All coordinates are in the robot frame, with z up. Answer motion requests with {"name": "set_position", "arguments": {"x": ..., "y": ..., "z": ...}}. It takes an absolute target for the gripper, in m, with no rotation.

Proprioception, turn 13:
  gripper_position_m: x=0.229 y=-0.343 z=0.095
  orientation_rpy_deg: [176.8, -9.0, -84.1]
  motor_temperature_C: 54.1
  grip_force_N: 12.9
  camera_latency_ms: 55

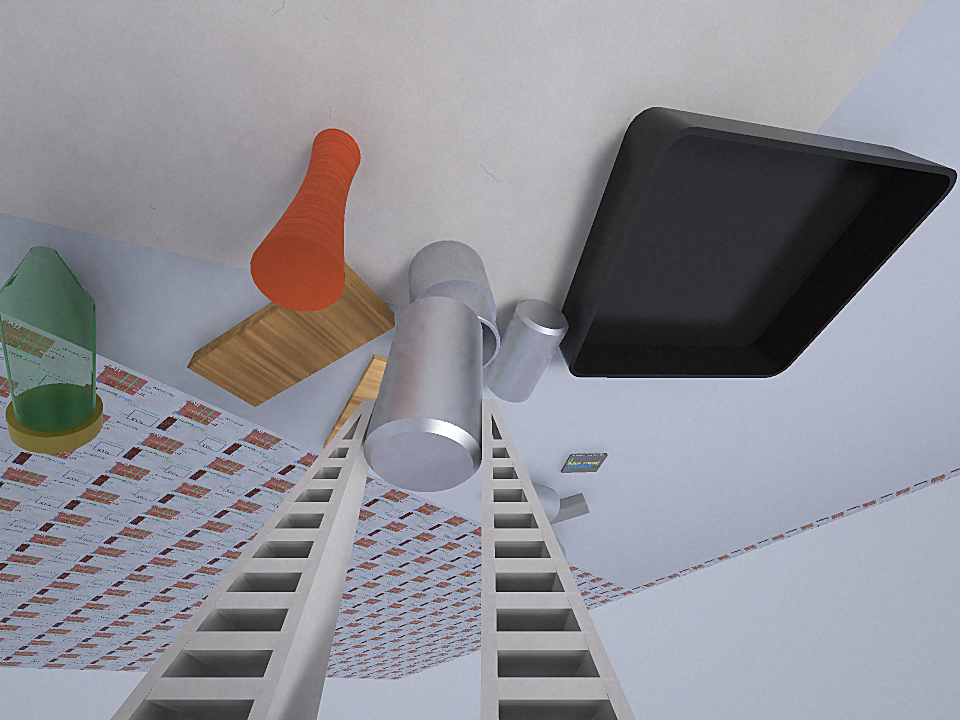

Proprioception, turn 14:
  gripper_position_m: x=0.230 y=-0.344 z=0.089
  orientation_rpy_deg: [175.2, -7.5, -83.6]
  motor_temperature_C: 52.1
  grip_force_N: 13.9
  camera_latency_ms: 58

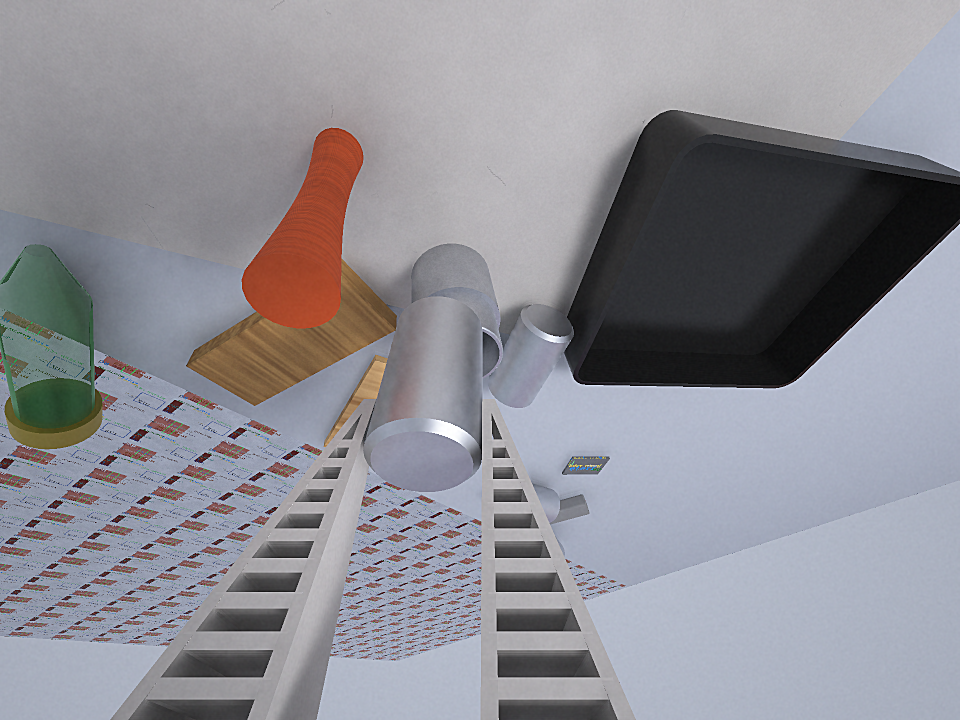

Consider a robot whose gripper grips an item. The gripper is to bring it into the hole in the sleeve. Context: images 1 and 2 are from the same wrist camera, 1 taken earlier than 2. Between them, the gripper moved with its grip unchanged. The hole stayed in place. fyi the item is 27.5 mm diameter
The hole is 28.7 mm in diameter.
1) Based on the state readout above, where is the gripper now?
x=0.230 y=-0.344 z=0.089

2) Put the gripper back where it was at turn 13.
{"name": "set_position", "arguments": {"x": 0.229, "y": -0.343, "z": 0.095}}
